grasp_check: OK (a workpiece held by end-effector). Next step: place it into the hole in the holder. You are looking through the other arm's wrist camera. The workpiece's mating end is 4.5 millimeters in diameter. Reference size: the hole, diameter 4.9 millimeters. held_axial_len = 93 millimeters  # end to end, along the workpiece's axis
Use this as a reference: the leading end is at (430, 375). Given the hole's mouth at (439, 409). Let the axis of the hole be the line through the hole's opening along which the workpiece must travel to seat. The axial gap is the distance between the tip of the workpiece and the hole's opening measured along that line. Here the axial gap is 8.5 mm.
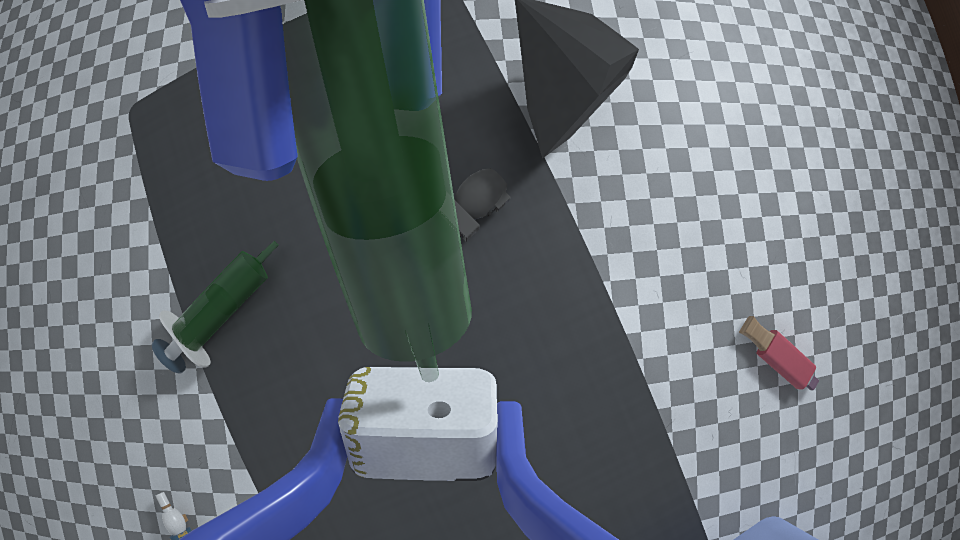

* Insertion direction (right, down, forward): [0.00, 0.85, 0.53]
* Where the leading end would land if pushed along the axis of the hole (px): (432, 404)
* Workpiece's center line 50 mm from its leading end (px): (372, 152)
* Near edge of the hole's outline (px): (439, 418)
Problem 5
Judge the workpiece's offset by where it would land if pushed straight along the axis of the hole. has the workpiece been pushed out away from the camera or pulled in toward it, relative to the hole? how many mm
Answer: pushed out away from the camera, 2 mm
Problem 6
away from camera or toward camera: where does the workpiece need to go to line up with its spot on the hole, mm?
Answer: toward camera, 2 mm
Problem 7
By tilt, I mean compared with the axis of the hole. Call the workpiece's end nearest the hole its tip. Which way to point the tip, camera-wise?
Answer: Toward the camera.
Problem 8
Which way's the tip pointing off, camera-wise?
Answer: Away from the camera.
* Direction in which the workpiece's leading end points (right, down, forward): [0.10, 0.75, 0.66]
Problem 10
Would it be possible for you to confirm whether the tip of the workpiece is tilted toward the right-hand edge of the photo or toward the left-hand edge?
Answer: It is tilted toward the right-hand edge.
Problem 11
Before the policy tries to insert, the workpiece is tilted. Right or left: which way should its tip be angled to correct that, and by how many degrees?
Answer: Left, 7 degrees
